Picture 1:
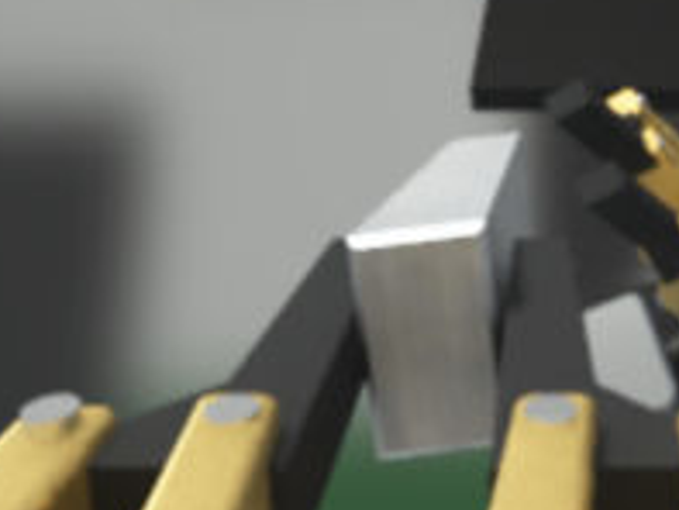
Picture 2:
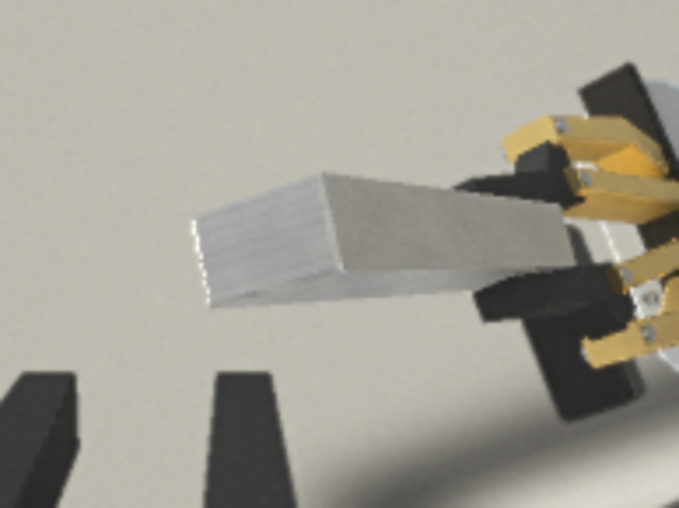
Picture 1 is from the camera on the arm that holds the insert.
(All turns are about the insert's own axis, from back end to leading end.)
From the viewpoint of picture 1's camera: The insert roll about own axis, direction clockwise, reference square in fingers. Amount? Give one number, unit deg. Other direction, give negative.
-7.4

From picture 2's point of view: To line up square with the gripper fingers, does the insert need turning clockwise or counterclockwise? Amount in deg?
7.4 degrees counterclockwise
